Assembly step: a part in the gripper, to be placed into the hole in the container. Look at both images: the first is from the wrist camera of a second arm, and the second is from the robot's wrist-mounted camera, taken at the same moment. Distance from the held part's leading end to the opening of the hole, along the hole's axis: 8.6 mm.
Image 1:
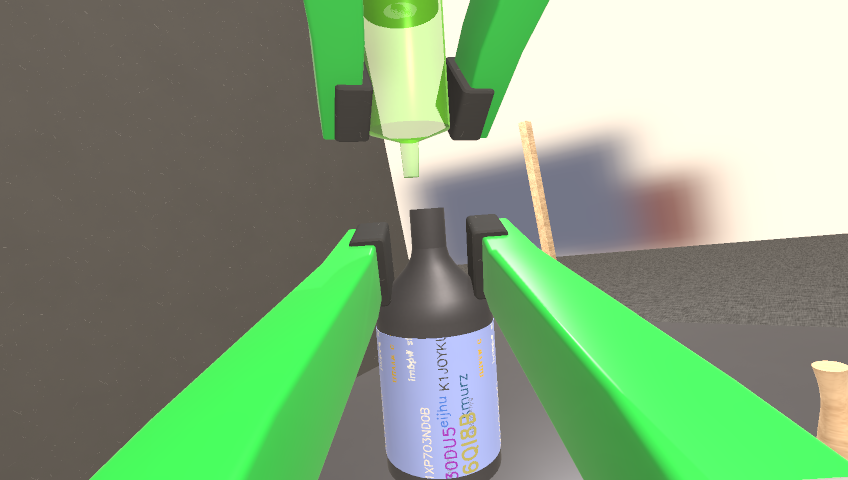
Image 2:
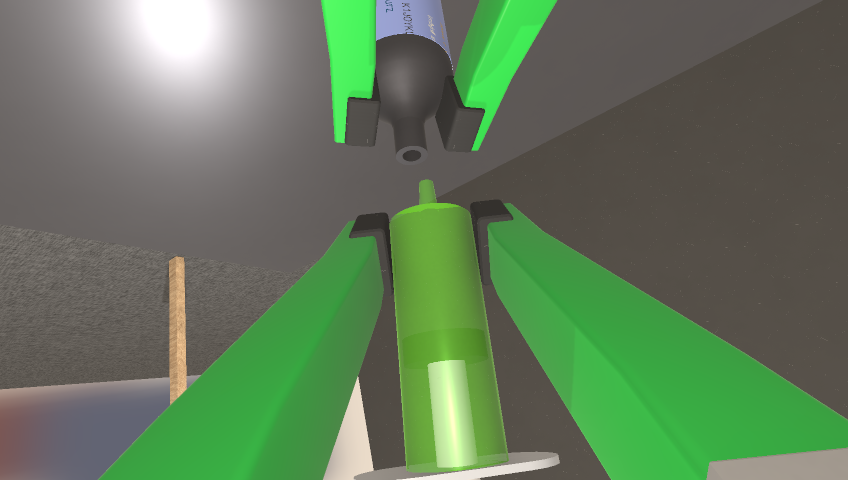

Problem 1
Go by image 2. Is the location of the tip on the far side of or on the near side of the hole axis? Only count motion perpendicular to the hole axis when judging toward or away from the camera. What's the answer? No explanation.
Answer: far side

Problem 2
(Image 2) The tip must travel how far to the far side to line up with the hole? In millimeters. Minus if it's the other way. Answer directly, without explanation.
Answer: -2

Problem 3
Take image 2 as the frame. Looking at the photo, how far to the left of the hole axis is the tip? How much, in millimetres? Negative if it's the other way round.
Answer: -3

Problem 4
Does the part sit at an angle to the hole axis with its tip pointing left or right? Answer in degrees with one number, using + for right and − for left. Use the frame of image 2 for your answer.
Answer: 1
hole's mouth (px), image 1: (426, 208)
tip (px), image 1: (411, 177)
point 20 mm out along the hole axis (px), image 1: (421, 132)
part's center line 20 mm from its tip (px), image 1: (406, 100)
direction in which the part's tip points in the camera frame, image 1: [0.07, 1.00, 0.06]
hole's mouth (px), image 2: (411, 155)
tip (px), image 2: (425, 183)
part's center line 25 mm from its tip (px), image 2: (435, 266)
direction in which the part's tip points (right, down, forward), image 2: [-0.09, -0.91, 0.39]
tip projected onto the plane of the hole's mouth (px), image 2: (422, 158)
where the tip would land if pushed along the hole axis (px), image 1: (413, 209)
